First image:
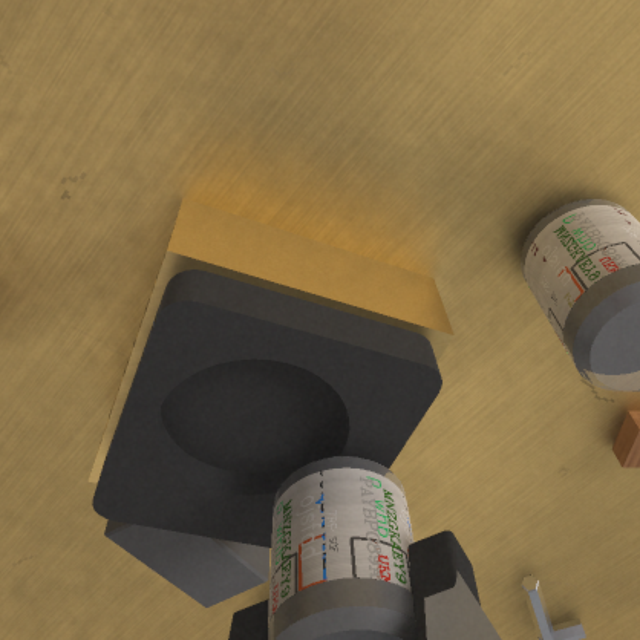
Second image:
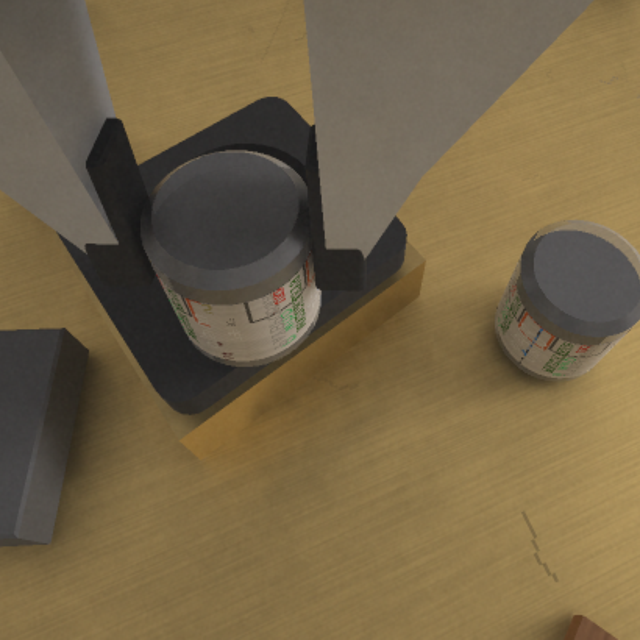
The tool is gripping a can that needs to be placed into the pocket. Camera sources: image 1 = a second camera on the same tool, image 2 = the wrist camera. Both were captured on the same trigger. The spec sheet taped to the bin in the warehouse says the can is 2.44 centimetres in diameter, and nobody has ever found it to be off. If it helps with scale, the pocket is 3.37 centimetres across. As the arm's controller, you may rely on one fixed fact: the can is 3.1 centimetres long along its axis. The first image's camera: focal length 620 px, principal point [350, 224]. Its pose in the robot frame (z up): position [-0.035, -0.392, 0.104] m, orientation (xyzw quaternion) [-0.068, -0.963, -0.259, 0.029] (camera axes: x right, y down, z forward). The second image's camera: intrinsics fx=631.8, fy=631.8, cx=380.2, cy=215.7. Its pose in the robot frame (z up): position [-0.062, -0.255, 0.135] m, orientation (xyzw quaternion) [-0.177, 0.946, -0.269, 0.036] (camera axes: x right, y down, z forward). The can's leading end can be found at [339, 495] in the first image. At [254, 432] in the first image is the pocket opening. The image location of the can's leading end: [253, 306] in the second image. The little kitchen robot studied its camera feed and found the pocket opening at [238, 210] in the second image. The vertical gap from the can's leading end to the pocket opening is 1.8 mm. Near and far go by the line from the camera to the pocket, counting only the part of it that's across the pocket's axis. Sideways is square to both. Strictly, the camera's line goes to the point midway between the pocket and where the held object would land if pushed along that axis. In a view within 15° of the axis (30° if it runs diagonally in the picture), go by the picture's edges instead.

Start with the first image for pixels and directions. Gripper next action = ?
Swing the can's tail end 3° away from the camera, pivoting on its leading end. Move the can 15.2 mm left and 16.1 mm toward the camera. Then push it straight in.
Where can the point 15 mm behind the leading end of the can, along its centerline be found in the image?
[344, 571]
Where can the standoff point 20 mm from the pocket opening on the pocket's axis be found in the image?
[248, 538]
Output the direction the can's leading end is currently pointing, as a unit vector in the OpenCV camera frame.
[-0.07, -0.44, 0.89]
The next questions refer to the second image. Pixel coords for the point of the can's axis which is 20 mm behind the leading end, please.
[237, 247]
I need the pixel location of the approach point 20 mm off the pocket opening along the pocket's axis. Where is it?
[219, 148]
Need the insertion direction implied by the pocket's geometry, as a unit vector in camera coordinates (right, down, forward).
[-0.03, 0.52, 0.85]
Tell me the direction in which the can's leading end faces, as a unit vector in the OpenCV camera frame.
[-0.04, 0.57, 0.82]
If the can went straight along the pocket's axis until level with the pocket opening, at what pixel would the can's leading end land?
[254, 310]
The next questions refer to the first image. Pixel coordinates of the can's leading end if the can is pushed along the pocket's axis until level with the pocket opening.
[338, 487]
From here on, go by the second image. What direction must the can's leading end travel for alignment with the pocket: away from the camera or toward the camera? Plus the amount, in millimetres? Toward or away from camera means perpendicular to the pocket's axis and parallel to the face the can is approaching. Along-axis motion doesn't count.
21.9 mm away
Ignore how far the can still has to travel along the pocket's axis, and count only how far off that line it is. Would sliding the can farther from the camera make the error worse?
No
